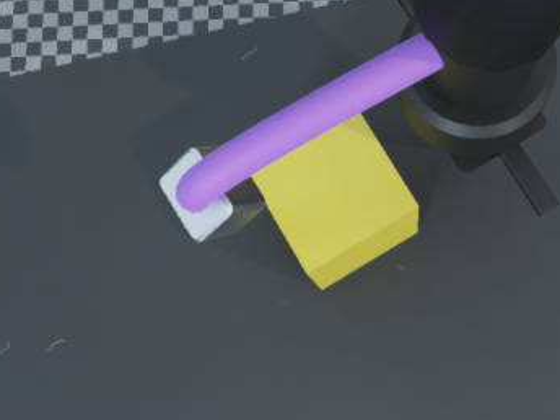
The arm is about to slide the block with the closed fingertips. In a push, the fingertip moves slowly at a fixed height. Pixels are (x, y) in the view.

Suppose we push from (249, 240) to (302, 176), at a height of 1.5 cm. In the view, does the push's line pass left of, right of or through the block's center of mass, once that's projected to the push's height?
Left of it

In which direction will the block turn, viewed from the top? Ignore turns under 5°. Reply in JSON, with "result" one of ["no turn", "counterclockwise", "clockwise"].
{"result": "clockwise"}
